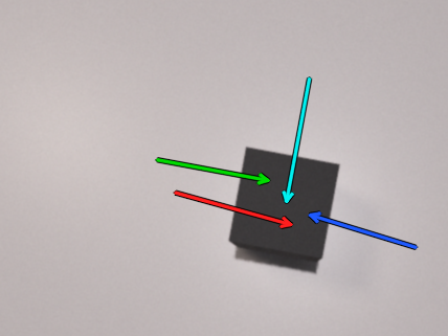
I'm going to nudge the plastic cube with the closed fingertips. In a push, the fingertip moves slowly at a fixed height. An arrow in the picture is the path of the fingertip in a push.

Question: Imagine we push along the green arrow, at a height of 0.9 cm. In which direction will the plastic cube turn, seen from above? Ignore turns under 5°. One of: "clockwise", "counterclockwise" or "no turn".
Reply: clockwise
